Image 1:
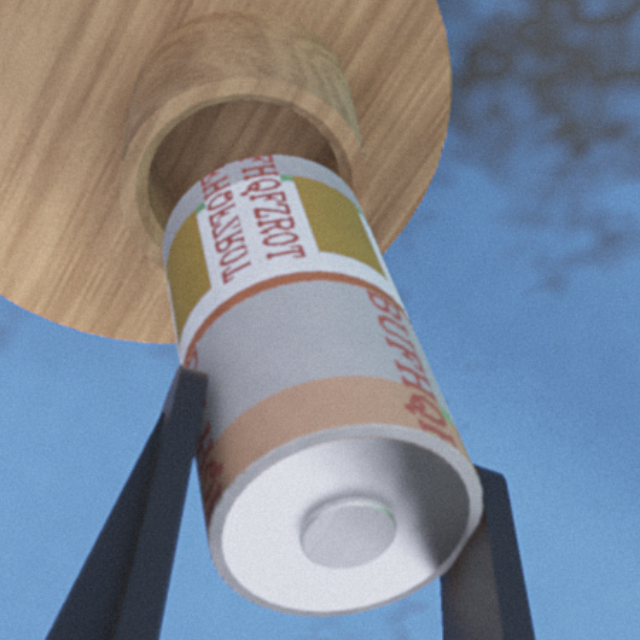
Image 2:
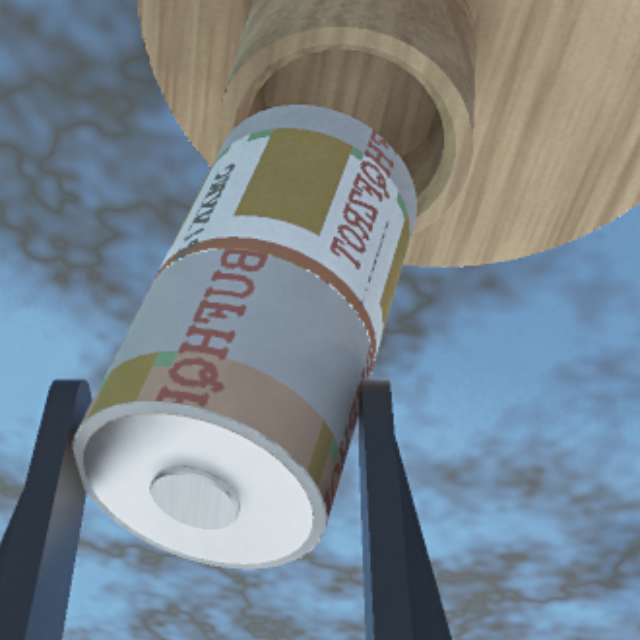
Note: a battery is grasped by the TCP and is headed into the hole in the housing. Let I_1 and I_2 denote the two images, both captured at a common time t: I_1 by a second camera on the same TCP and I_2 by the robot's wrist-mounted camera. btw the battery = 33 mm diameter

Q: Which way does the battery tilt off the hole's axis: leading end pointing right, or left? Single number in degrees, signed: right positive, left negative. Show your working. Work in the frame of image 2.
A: Leading end at (315, 195)
50 mm back along its center line: (222, 428)
If it were straight, that would be at (270, 431)
The difference has a component of 47.6 px left
At about 7.71 px/mm, that's 47.6 / 7.71 = 6.2 mm
Its rear end leans asin(6.2 / 50) = 7° that way, so its leading end points right
Answer: 7
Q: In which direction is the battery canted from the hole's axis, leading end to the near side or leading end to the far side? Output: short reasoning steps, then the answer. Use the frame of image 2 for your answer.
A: If it were straight, the battery would be seen about 37° from end-on
It's seen about 40° from end-on
Its rear end leans 40 - 37 = 3° to the far side, so its leading end points to the near side
Answer: Near side
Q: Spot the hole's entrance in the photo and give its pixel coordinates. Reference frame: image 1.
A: (243, 193)
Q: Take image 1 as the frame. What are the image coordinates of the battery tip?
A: (263, 242)
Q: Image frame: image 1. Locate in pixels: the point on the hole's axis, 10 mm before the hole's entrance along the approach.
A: (245, 223)
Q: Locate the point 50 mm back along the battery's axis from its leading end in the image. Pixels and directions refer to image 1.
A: (327, 462)
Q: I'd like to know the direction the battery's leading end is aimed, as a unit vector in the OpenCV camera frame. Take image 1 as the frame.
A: [-0.10, -0.57, 0.82]
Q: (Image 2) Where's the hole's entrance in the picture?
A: (343, 148)
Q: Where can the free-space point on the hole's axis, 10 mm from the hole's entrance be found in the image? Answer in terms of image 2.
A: (337, 184)
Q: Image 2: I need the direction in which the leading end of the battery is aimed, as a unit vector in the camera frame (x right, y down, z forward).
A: [0.24, -0.75, 0.61]
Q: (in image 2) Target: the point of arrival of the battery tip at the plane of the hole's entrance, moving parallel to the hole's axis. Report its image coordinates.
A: (324, 145)
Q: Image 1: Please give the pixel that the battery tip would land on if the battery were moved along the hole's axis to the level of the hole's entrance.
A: (260, 199)
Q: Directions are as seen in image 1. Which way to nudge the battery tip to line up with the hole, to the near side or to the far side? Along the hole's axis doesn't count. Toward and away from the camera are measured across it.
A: Near side
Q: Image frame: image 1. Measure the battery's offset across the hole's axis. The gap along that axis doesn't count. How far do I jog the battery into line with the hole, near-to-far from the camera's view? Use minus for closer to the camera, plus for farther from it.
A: -1.4 mm
